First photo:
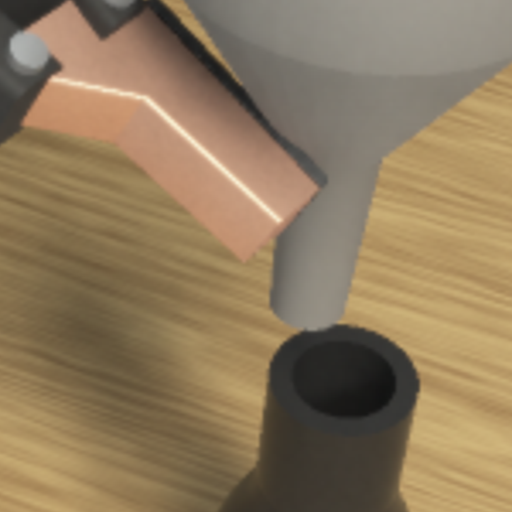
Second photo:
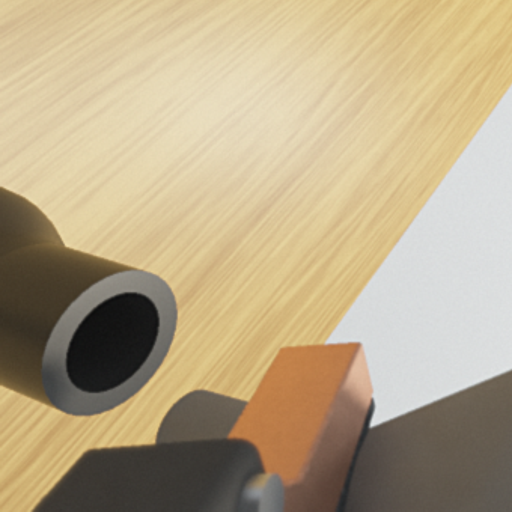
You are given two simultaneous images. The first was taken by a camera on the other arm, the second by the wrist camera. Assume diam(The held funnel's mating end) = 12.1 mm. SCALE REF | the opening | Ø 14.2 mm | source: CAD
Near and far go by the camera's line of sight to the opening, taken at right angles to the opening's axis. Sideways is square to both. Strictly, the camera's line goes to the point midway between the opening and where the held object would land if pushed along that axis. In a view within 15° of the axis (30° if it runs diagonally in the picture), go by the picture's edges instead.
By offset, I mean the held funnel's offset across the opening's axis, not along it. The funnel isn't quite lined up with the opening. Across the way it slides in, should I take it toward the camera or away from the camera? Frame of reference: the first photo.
away
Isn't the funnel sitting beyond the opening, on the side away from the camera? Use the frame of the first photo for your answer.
No
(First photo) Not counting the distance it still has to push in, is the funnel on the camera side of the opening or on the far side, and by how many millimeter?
On the camera side, 4 mm.
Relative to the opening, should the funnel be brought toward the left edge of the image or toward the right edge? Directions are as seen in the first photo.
It should be brought toward the right edge.
